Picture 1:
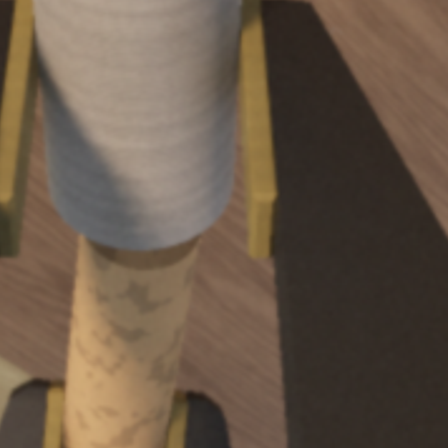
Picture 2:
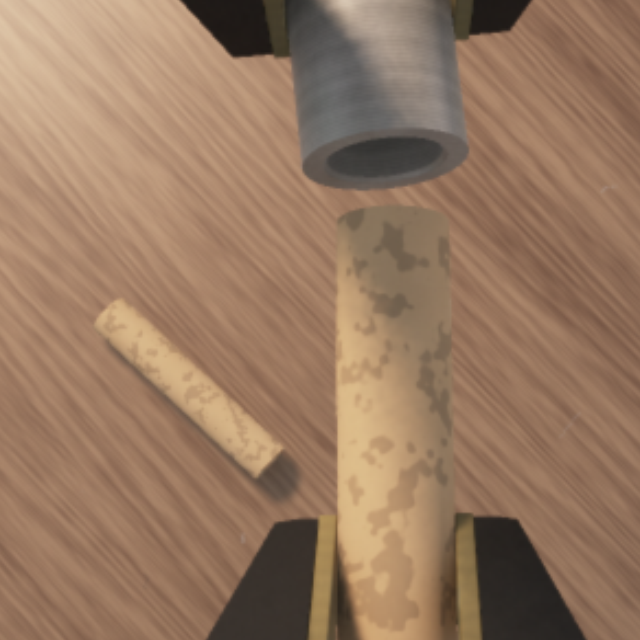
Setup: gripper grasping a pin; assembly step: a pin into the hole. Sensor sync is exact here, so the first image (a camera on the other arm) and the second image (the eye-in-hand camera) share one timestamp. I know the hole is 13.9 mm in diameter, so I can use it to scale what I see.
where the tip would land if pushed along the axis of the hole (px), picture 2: (385, 161)

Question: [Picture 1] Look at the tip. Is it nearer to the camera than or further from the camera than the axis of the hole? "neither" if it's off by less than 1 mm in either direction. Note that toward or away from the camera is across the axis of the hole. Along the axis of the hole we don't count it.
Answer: neither
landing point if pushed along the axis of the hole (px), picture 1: (141, 174)
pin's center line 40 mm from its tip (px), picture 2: (396, 560)

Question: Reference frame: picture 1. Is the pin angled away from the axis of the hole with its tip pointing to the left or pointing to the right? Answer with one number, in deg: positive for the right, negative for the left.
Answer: 6

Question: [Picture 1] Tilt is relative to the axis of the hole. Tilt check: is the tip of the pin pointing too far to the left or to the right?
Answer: right
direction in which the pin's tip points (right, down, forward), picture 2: [-0.01, -0.99, 0.16]
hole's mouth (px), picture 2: (385, 161)
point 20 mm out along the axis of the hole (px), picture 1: (143, 290)
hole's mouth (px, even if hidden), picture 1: (141, 175)
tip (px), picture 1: (141, 221)
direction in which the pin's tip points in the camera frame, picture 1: [0.10, -0.79, -0.60]
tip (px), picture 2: (392, 223)
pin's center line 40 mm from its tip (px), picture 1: (115, 422)
